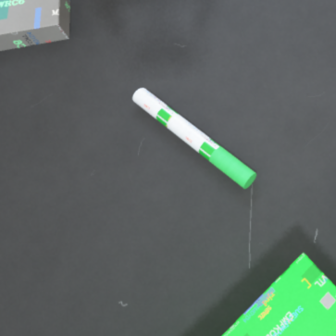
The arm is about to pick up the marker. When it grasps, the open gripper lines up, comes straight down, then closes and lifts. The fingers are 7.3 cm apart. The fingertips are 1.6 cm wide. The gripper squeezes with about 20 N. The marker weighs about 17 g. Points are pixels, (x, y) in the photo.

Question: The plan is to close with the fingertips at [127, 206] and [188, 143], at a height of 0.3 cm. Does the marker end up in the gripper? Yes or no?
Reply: No
